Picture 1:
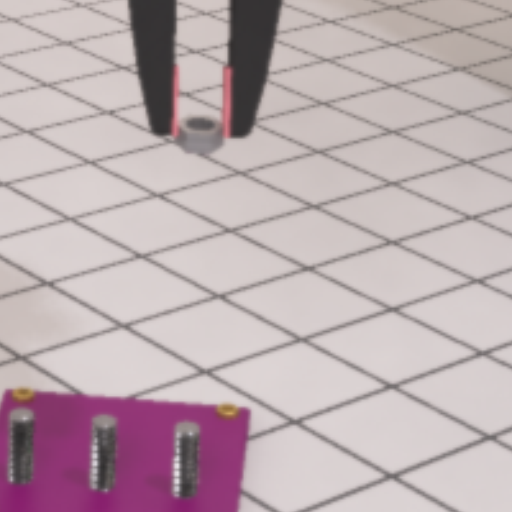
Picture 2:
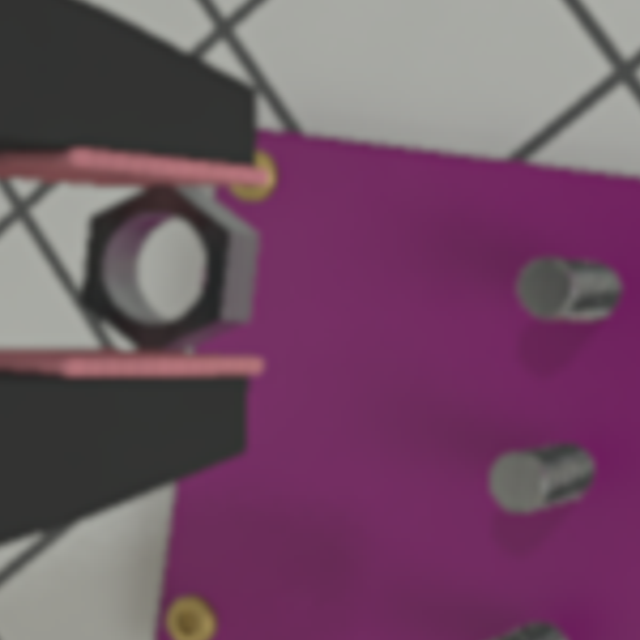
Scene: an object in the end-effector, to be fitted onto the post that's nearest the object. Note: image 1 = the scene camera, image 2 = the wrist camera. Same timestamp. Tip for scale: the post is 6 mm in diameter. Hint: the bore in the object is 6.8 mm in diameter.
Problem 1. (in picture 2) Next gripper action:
Tilt the object's tail end 6° away from the camera, pivoting on its leading end. Shift the object 2 mm towards the camera. Then guide it straight on.
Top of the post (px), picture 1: (187, 427)
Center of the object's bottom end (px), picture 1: (198, 145)
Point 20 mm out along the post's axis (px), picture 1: (191, 346)
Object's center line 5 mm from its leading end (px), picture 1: (200, 124)
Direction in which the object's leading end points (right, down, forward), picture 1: [-0.05, 0.94, 0.33]
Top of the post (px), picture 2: (545, 288)
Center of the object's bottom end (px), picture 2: (186, 270)
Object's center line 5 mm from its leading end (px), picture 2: (155, 267)
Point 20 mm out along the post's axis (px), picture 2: (475, 284)
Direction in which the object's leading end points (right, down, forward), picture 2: [0.27, 0.01, 0.96]
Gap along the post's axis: 68 mm
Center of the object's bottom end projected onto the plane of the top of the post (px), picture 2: (523, 288)
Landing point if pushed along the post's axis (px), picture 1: (186, 422)
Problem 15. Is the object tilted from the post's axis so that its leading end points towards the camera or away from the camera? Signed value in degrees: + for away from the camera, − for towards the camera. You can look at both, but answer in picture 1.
6
